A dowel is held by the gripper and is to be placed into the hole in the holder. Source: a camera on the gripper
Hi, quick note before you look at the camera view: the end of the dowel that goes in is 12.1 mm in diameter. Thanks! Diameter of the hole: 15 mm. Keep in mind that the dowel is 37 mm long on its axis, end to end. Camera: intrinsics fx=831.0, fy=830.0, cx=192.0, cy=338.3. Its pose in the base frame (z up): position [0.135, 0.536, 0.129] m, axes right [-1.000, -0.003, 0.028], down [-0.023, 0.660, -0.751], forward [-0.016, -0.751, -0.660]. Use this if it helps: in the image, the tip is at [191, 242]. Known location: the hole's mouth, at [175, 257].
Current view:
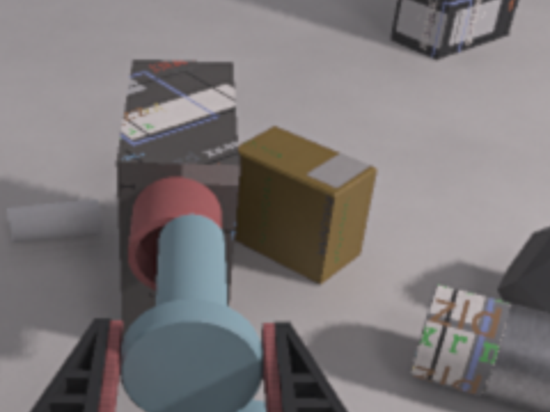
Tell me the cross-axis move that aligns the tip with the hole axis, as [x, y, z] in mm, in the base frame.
[3.1, 0.0, -3.8]
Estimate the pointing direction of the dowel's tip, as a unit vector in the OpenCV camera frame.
[0.00, -0.63, 0.77]
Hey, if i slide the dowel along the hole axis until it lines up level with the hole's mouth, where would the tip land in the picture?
[191, 241]
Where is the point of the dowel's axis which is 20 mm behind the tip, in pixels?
[191, 307]
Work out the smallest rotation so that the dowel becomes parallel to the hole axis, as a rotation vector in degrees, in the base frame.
[-2, 0, -1]
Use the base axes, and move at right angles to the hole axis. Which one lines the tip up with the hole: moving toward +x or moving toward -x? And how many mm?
3.1 mm +x
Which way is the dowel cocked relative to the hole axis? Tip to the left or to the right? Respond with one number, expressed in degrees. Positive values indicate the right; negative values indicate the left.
-0.5
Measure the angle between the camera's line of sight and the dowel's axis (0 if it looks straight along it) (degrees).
32.6
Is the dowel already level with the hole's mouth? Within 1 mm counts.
yes
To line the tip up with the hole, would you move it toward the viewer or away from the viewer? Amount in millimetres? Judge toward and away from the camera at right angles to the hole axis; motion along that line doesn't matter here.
3.8 mm away
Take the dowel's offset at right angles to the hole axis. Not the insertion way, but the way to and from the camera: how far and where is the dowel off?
3.8 mm too close to the camera
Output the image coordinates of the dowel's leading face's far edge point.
[190, 269]
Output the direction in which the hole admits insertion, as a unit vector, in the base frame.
[-0.01, -1.00, 0.00]
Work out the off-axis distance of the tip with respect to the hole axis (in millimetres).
4.9
